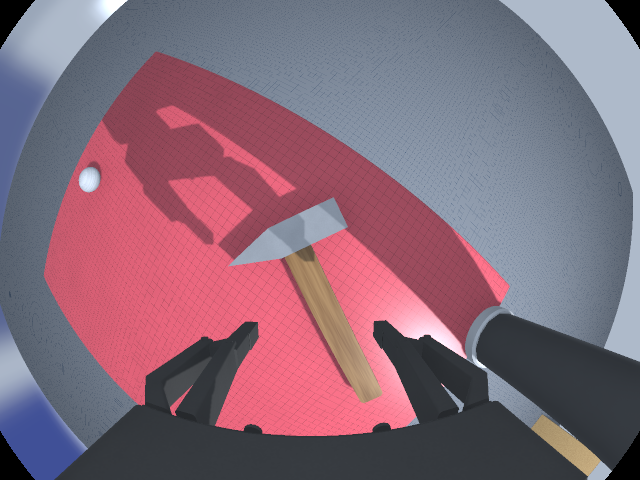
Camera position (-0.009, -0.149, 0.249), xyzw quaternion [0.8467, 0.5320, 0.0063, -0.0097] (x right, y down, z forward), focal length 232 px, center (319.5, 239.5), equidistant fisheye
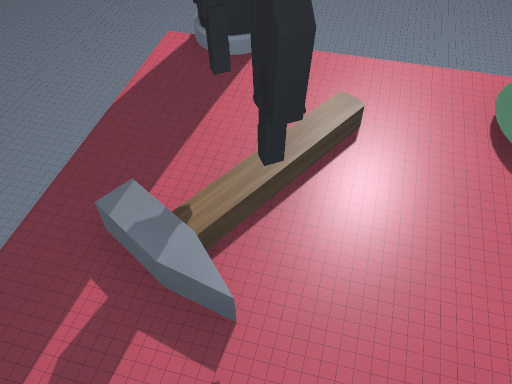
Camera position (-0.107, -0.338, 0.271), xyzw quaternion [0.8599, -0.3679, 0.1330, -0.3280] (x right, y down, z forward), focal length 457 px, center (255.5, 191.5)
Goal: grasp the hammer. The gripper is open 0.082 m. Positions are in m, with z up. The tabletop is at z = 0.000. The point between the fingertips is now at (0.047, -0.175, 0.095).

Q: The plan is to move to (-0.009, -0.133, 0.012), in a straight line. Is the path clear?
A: No.
